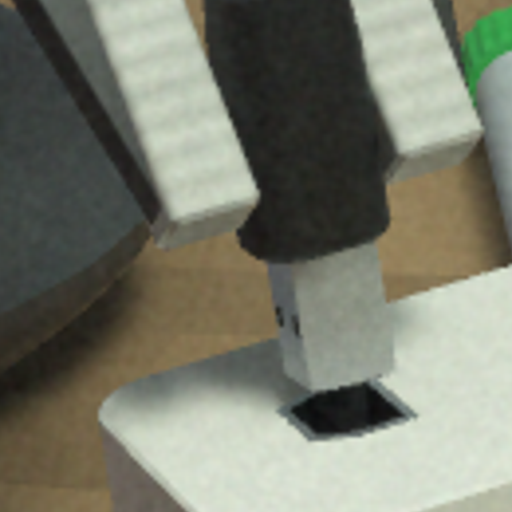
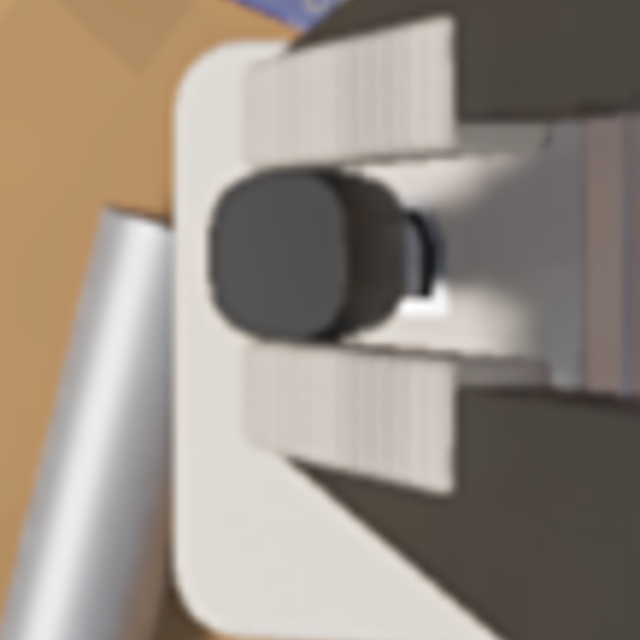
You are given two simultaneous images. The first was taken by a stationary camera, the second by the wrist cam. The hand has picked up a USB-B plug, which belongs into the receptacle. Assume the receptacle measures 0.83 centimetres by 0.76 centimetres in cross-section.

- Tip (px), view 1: (338, 373)
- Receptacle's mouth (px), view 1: (344, 410)
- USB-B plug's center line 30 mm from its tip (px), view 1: (280, 30)
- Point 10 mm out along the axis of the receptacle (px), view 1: (330, 304)
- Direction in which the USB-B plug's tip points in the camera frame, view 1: [0.16, 0.92, 0.35]
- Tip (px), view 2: (372, 252)
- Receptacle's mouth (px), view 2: (385, 253)
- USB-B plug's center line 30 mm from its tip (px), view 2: (289, 255)
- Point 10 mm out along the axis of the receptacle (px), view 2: (346, 253)
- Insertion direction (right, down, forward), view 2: [0.35, 0.00, 0.94]
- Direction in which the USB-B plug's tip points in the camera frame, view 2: [0.23, -0.01, 0.97]
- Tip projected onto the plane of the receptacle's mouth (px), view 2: (385, 252)
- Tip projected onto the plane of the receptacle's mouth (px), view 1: (343, 410)
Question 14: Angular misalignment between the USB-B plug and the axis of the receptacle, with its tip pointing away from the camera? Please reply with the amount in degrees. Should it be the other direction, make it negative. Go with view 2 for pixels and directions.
7
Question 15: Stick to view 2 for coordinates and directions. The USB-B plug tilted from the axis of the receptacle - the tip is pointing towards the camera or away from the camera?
Away
